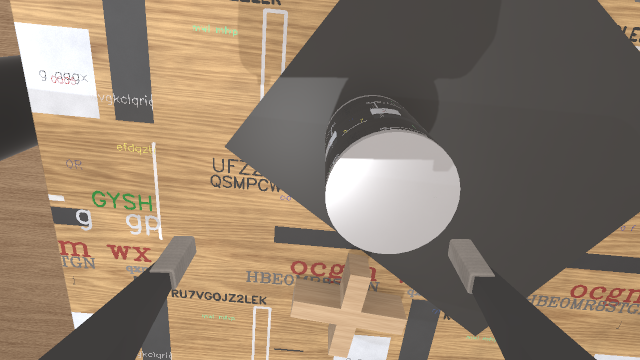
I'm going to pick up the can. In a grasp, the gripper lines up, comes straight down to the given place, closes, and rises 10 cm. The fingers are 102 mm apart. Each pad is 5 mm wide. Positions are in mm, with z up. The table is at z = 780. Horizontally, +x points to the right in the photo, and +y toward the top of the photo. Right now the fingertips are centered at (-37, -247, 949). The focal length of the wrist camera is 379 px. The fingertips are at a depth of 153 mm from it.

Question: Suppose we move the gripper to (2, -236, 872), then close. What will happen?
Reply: It's held firmly, and lifts cleanly.

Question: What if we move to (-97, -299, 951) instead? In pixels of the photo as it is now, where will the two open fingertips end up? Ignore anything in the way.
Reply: (78, 345) and (303, 348)

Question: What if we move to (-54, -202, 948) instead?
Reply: (135, 137) and (417, 139)

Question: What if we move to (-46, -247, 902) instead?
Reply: (208, 195) and (405, 198)

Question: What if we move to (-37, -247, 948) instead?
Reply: (196, 243) and (447, 246)
